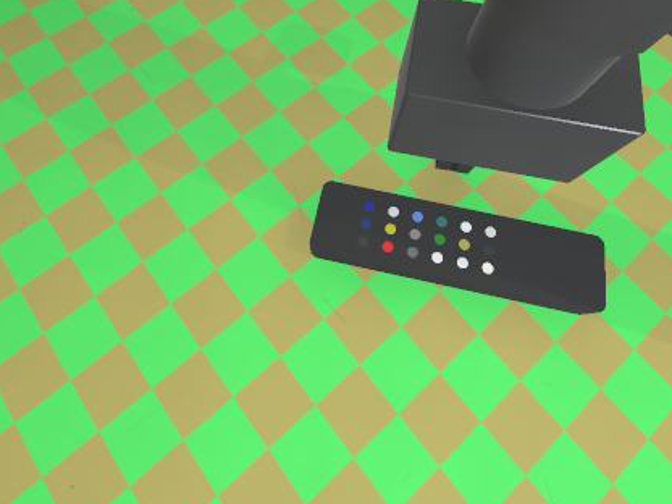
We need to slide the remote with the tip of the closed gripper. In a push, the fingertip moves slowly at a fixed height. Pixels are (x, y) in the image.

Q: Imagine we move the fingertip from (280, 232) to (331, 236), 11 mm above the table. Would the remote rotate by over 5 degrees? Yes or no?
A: No
